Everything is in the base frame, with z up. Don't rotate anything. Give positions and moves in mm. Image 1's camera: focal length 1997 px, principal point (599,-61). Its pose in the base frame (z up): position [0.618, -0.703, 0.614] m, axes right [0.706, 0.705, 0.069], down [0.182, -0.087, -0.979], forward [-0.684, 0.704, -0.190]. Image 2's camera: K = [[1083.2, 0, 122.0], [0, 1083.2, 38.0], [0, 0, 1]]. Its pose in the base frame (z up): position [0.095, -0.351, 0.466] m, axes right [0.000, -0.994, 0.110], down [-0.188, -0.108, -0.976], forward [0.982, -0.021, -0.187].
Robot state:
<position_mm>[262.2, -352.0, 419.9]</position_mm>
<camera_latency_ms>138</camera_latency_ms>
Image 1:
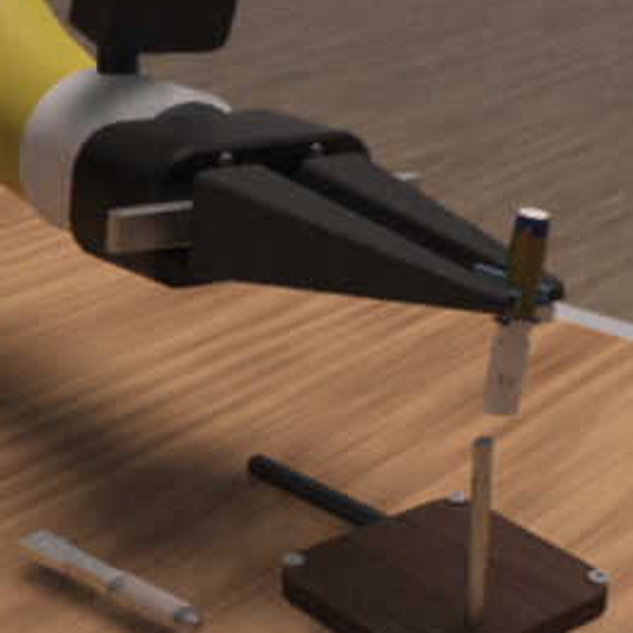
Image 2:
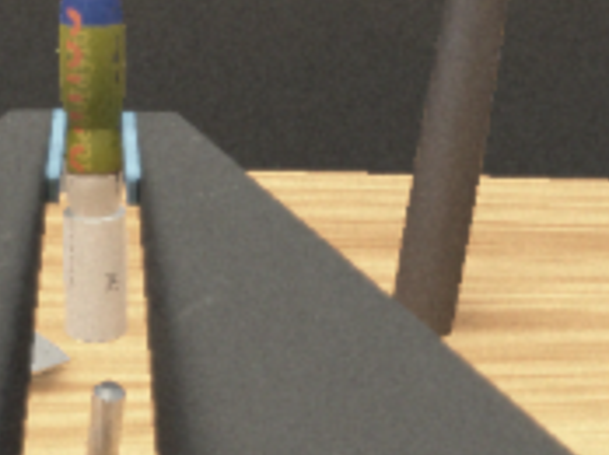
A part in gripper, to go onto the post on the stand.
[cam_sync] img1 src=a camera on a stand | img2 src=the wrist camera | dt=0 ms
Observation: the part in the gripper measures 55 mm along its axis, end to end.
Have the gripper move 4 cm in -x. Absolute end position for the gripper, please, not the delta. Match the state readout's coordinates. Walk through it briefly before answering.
Now at [262.2, -352.0, 419.9]
Move by [-40.0, 0.0, 0.0]
x: 262.2 - 40.0 = 222.2
y: -352.0 + 0.0 = -352.0
z: 419.9 + 0.0 = 419.9
Answer: [222.2, -352.0, 419.9]
